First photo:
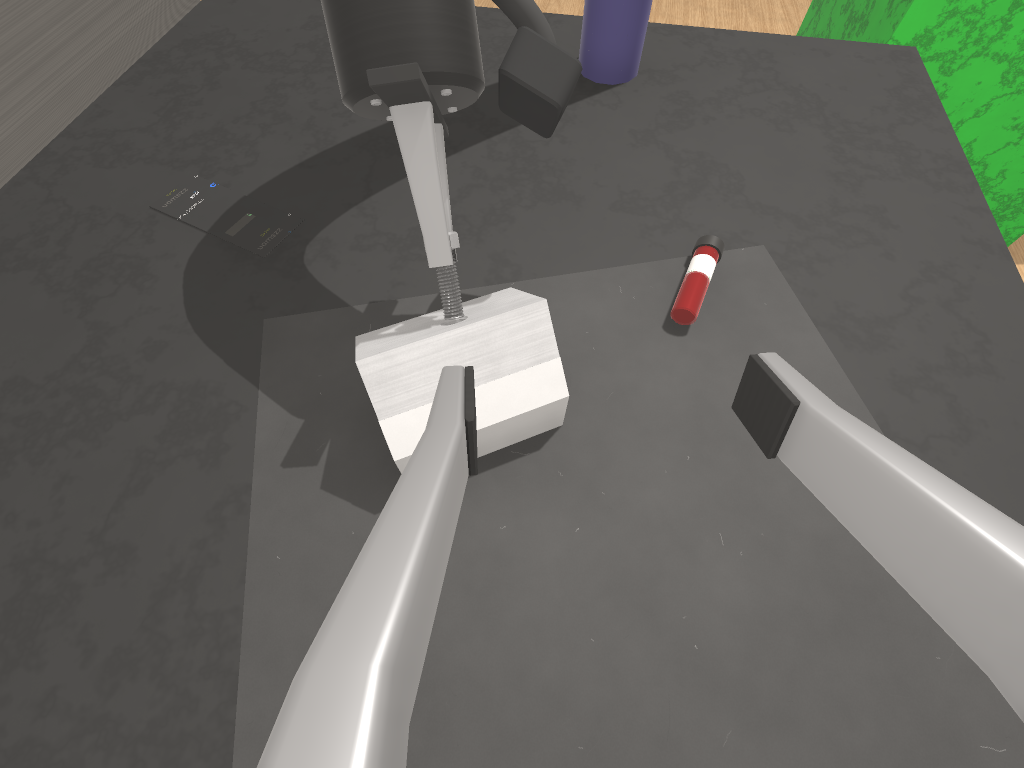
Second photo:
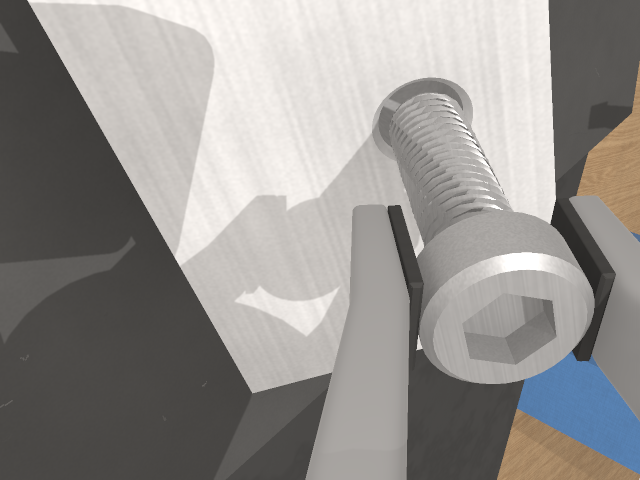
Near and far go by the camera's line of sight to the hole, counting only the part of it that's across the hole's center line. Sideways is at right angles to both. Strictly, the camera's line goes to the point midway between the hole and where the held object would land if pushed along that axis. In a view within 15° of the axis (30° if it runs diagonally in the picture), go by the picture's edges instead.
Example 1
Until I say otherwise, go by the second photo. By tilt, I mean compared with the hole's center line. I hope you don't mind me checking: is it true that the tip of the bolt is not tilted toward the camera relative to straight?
Yes
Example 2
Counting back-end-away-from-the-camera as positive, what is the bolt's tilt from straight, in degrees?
-7.6 degrees
